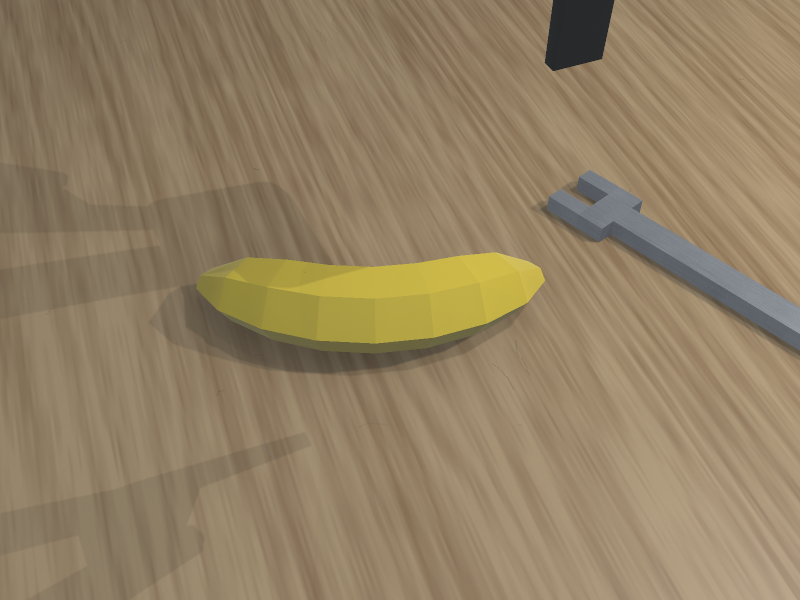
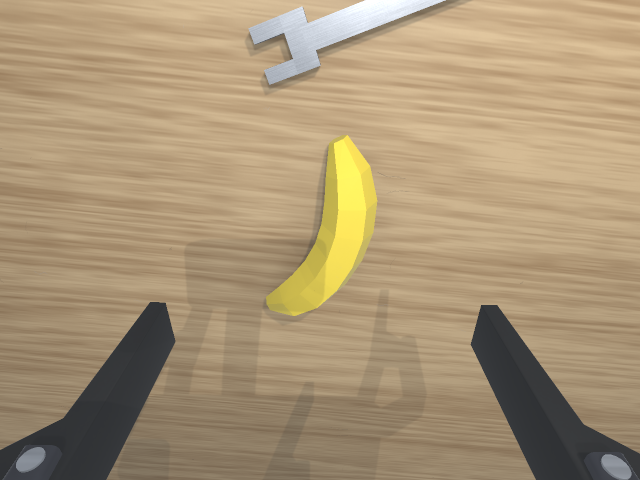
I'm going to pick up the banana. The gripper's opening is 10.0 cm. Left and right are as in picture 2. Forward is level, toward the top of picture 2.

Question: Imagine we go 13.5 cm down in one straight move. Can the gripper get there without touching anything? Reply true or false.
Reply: true
